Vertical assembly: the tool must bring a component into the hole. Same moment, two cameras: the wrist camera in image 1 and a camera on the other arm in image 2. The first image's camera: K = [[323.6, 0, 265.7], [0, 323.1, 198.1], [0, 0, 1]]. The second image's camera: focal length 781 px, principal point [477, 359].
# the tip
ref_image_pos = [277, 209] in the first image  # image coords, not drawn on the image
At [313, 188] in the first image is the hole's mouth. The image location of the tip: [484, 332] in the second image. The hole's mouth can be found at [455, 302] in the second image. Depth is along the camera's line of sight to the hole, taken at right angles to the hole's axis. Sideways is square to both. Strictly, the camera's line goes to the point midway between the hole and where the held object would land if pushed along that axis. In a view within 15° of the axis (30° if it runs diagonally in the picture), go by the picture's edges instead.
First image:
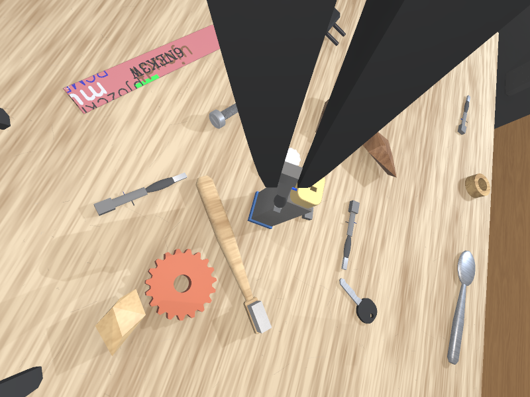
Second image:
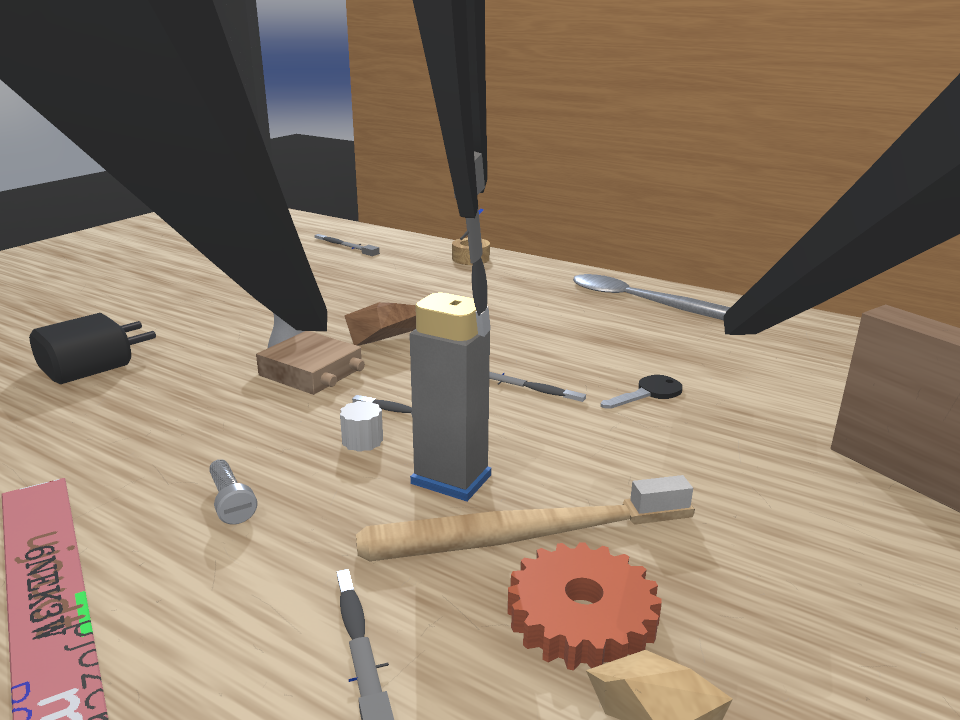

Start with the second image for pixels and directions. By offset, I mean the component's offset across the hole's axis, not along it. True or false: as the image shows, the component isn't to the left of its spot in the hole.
True

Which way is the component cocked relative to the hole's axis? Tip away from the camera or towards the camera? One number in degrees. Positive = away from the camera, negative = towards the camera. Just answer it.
21

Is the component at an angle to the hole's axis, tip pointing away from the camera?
yes

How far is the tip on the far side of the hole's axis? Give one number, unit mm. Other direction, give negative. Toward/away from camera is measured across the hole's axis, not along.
-30

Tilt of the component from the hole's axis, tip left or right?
right

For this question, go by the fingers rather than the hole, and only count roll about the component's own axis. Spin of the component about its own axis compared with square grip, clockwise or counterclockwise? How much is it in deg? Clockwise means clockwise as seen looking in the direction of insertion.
Unclear from this view: somewhere between 30° clockwise and 9° counterclockwise. I'd look again from closer, or from another side.

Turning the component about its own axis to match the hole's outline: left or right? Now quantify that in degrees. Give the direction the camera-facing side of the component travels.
Can't tell exactly from this view: somewhere between 3° left and 35° right. A closer look or another angle would help.
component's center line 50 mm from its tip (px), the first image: [286, 184]
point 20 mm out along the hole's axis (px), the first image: [331, 180]
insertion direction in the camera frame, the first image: [-0.41, 0.24, 0.88]
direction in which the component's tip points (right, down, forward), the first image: [-0.05, 0.27, 0.96]
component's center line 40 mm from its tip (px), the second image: [474, 239]
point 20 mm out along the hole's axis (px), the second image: [455, 251]
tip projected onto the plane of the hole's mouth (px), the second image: [484, 334]
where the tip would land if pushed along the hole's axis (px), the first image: [276, 210]

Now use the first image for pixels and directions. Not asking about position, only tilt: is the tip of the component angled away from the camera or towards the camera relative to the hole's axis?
away

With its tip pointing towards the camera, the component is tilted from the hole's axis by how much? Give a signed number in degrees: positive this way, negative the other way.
-19
